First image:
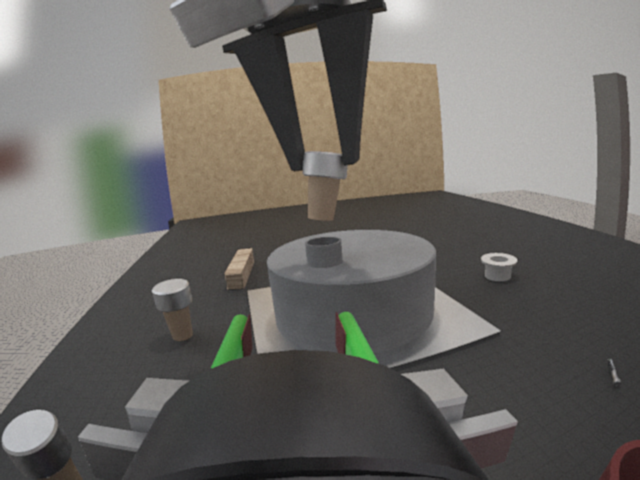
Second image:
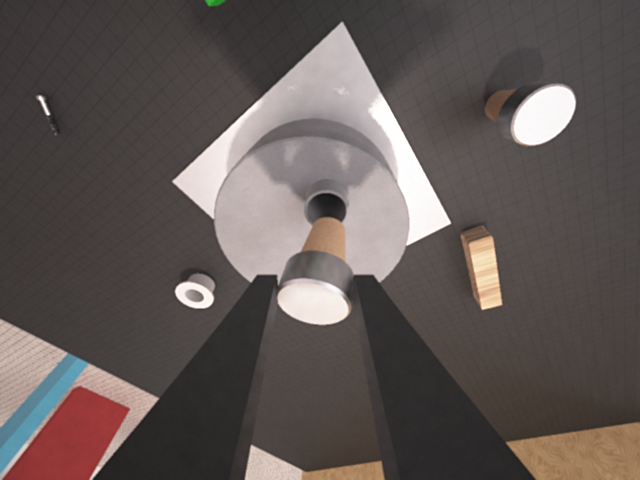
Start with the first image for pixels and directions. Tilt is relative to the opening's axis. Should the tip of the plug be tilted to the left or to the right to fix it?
The tip should be tilted to the right.
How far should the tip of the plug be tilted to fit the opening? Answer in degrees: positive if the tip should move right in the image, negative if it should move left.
+10°
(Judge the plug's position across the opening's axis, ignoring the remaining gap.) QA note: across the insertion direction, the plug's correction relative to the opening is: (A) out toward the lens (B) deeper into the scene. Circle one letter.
A
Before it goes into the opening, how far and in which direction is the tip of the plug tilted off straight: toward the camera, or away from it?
5° toward the camera
